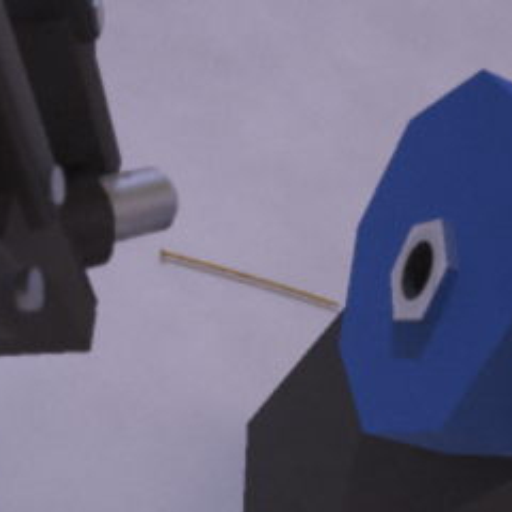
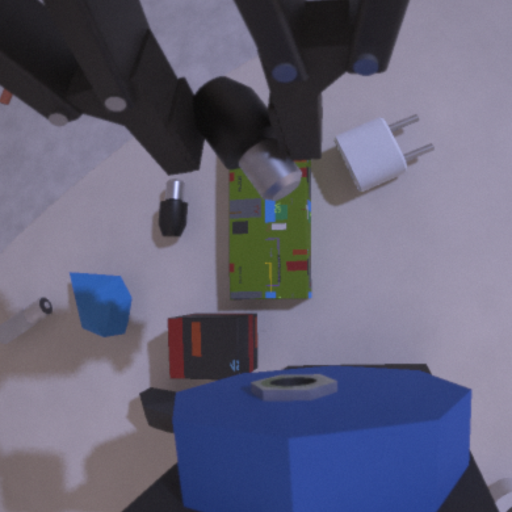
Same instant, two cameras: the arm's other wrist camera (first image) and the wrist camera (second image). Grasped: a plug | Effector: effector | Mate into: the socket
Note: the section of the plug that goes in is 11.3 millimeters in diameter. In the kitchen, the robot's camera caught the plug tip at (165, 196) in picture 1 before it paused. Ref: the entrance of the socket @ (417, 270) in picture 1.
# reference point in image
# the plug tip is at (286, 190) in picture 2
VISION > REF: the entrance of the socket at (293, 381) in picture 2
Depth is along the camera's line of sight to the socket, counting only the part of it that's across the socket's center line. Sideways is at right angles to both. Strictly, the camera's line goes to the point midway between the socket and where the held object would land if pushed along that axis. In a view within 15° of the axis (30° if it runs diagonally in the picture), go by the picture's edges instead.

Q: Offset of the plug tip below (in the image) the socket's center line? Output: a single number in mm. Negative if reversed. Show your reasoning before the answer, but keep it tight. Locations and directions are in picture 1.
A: Leading end at (165, 196), socket at (417, 270)
Gap along the axis ≈ 46.8 mm
Pushed straight in, it lands at (419, 266)
Its miss has a component of 4.3 px up in the image
Scale that way ≈ 5.31 px/mm
Offset = 4.3 / 5.31 = 0.8 mm
Final answer: -0.8

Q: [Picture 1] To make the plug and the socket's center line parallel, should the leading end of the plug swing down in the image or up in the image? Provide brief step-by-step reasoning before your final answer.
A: Leading end at (165, 196)
10 mm back along its center line: (111, 209)
If it were straight, that would be at (105, 184)
The difference has a component of 23.0 px down in the image
At about 5.99 px/mm, that's 23.0 / 5.99 = 3.8 mm
Its back end leans asin(3.8 / 10) = 22° that way, so its leading end points up in the image
Final answer: Down

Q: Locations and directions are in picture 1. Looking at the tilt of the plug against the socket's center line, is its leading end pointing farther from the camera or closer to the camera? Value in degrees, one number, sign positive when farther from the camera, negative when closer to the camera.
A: 24
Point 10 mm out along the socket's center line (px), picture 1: (368, 254)
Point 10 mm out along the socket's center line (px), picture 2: (291, 341)
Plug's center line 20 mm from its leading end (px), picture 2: (241, 130)
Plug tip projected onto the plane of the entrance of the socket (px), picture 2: (294, 382)
